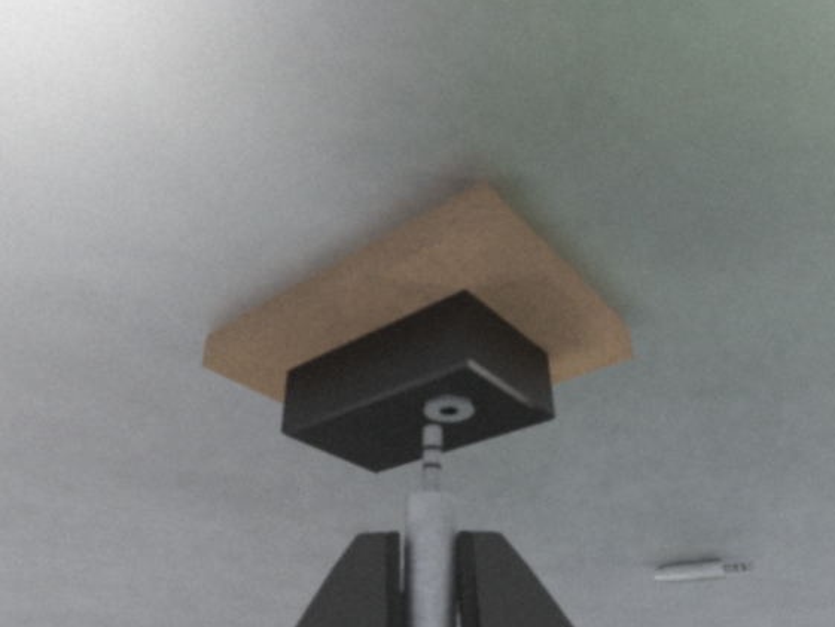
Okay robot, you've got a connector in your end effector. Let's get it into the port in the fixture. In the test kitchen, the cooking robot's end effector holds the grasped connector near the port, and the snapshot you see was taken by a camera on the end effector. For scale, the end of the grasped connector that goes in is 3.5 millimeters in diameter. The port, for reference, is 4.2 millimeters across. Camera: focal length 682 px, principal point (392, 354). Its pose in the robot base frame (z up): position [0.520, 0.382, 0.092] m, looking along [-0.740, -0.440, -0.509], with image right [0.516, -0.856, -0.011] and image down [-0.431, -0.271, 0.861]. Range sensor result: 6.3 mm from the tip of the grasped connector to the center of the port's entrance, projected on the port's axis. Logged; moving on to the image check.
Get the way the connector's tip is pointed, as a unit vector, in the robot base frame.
[0.07, 0.01, -1.00]

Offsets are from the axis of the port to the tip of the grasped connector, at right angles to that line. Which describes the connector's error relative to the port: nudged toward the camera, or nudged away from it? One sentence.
It's nudged toward the camera.

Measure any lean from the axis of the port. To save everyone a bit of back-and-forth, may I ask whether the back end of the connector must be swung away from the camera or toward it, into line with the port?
Toward

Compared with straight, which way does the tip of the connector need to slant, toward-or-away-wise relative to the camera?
Away from the camera

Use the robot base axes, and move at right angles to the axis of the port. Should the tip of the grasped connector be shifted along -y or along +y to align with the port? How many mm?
-y, 6.3 mm

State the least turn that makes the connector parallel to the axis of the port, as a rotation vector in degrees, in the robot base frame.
[0, 4, 0]
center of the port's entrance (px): (449, 410)
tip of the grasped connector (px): (432, 426)
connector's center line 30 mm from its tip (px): (430, 589)
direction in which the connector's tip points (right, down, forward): [0.04, -0.89, 0.45]
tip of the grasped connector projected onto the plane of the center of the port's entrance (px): (432, 397)
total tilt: 4 degrees
